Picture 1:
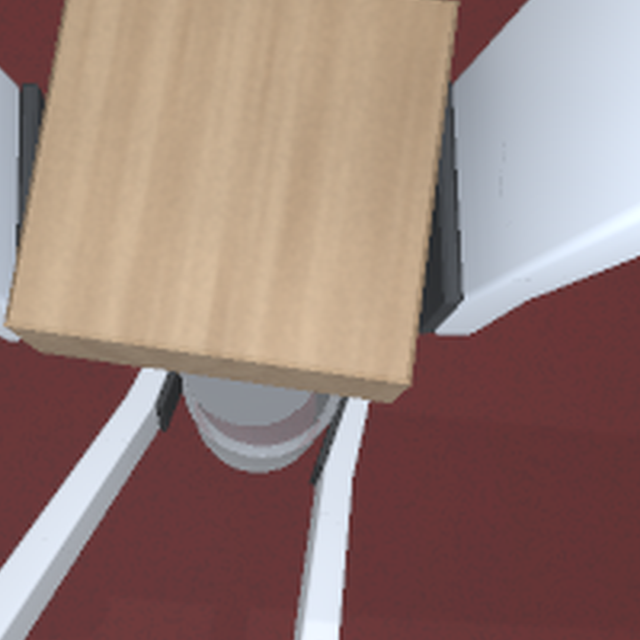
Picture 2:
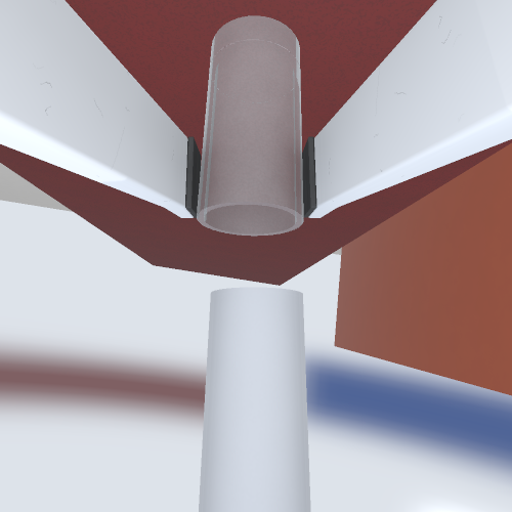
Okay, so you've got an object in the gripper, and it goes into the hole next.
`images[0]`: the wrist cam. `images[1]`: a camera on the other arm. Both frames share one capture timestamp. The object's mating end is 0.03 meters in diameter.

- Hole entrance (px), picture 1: (262, 375)
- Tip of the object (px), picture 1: (251, 354)
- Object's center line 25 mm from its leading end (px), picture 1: (250, 335)
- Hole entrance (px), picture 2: (250, 221)
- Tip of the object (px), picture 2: (256, 294)
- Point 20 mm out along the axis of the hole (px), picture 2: (248, 278)
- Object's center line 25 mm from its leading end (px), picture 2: (256, 379)
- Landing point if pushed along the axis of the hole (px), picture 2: (258, 221)
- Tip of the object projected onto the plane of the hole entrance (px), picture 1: (250, 370)
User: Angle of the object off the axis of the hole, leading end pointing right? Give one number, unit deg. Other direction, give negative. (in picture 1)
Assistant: 1
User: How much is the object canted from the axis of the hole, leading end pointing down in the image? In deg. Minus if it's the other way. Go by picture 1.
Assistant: 0
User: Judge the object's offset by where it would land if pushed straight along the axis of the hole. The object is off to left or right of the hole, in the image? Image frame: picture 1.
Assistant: Left
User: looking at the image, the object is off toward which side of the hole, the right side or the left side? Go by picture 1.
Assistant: the left side
